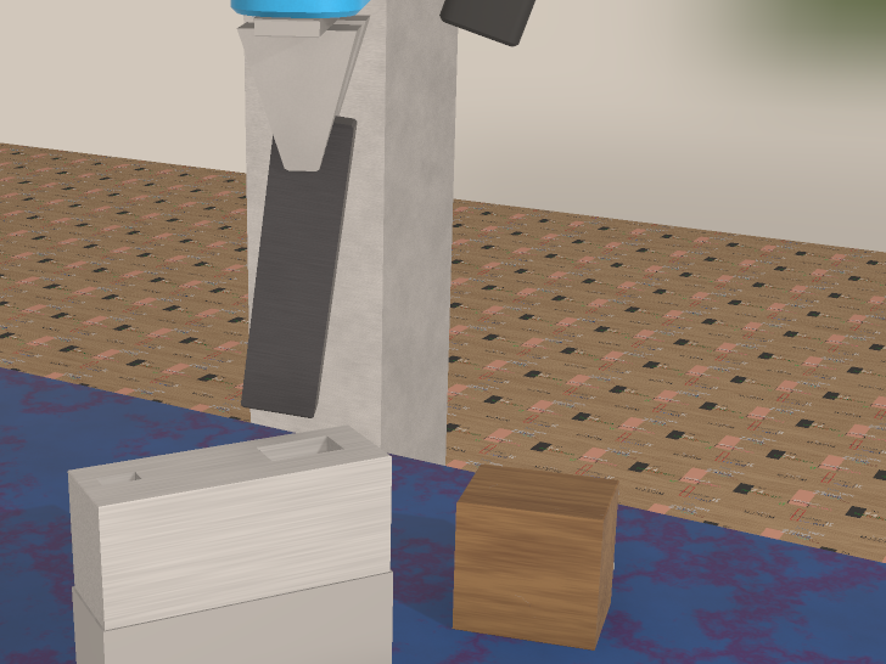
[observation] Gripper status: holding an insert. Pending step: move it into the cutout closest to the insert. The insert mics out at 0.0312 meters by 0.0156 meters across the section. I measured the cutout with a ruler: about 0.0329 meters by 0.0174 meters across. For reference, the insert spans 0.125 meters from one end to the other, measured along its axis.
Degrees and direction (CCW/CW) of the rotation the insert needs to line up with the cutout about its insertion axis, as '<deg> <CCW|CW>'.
31 CCW
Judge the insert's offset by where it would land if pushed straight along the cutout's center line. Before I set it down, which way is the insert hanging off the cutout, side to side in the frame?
Left
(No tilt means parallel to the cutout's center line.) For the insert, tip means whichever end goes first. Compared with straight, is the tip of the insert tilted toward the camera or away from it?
The tip is tilted 3° away from the camera.
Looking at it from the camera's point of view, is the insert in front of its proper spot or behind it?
behind
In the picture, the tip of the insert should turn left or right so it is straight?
right
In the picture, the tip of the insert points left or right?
left
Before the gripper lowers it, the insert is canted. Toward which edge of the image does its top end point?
Right
